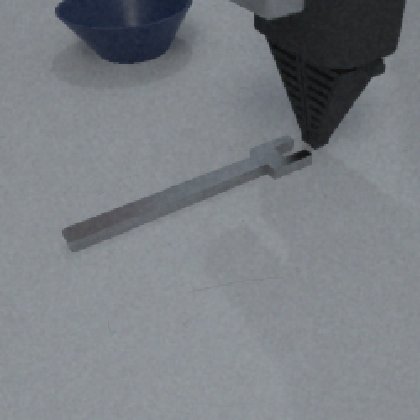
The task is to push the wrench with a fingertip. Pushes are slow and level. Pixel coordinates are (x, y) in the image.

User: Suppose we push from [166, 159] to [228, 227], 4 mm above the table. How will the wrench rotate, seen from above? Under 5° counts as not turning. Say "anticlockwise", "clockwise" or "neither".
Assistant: anticlockwise
